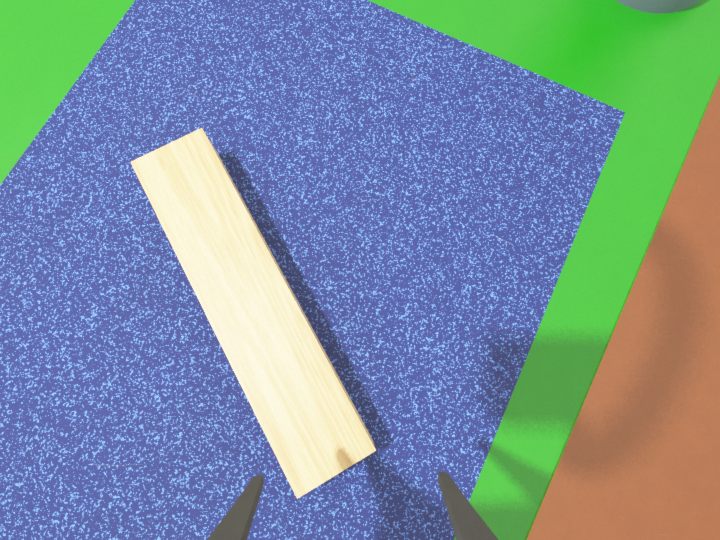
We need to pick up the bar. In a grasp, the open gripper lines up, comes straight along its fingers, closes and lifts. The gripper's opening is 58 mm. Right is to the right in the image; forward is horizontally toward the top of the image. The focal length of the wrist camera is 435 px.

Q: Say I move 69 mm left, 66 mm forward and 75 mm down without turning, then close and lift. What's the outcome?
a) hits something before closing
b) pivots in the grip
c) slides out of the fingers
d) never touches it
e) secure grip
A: a
